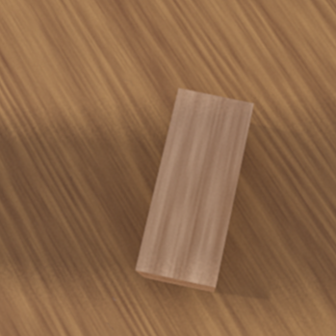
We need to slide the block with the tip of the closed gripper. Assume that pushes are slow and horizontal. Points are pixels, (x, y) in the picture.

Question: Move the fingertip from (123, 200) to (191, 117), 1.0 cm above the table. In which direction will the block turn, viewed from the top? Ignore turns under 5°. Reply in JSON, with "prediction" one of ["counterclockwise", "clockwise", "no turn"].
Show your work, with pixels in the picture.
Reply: In the picture, it goes mostly up.
The center of mass is at (196, 194).
The push's line passes left of the center of mass.
Pushing up, left of the center of mass, turns it clockwise.
Answer: {"prediction": "clockwise"}
